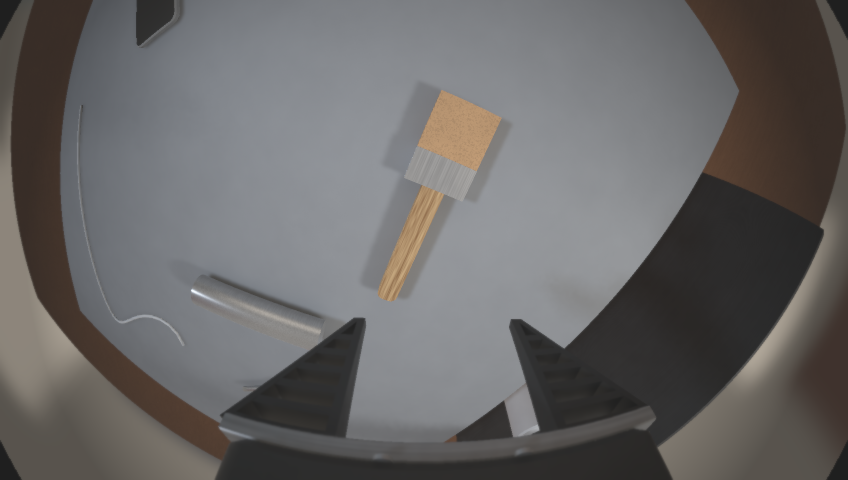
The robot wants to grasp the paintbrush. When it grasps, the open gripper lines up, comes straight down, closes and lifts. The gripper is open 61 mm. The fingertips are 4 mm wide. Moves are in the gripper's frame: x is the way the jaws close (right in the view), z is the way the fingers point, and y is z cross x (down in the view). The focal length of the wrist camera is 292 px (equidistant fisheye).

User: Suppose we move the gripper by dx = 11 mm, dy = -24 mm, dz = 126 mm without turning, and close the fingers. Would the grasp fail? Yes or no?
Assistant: No

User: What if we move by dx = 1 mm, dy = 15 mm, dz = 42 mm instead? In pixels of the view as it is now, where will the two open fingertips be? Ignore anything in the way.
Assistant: (381, 295) and (488, 296)
